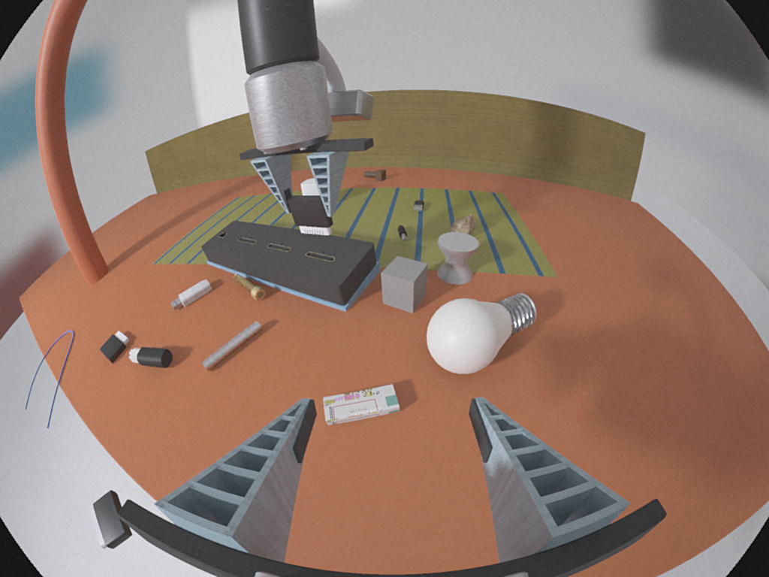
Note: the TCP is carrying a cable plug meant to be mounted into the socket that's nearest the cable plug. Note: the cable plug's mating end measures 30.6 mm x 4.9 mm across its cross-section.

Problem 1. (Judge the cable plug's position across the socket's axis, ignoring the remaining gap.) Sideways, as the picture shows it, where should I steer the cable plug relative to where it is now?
Further left

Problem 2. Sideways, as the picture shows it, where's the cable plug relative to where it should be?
Too far right

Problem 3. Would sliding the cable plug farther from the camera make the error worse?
No
